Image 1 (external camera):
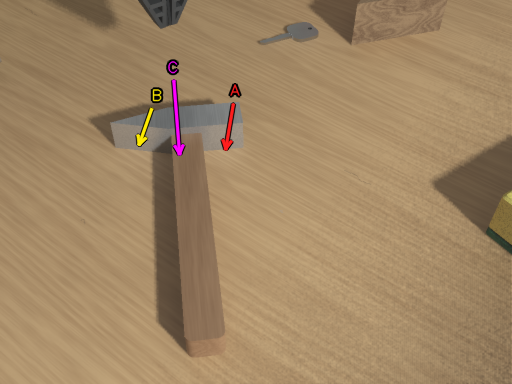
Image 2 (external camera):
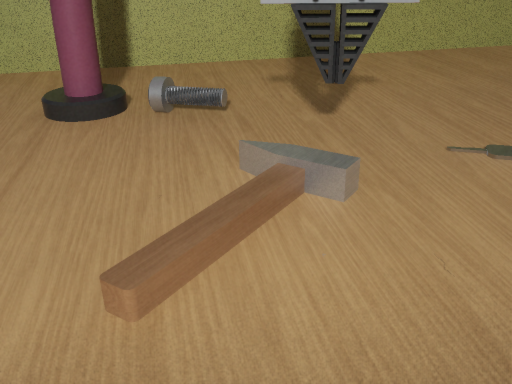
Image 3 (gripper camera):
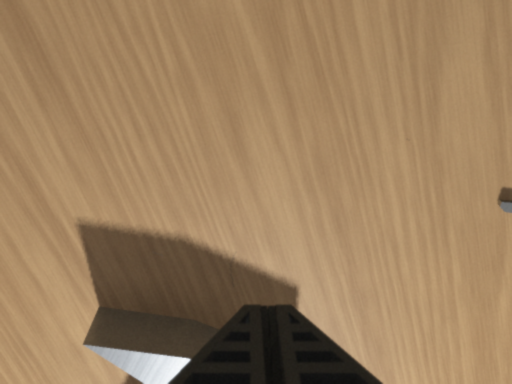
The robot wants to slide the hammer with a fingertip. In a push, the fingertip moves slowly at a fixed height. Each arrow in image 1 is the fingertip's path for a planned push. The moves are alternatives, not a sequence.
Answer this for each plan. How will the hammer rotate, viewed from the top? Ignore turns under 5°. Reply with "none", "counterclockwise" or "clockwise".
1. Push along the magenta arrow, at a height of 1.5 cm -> counterclockwise
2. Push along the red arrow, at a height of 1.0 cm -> clockwise
